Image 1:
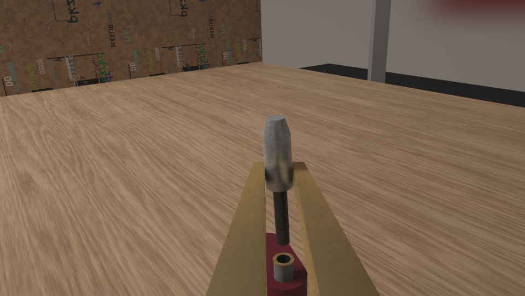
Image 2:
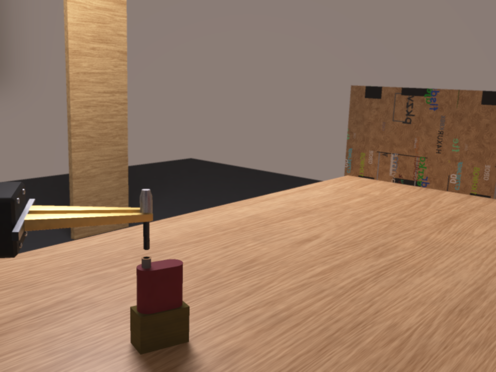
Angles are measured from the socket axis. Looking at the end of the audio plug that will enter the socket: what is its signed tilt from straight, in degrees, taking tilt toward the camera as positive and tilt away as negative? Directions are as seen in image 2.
2°
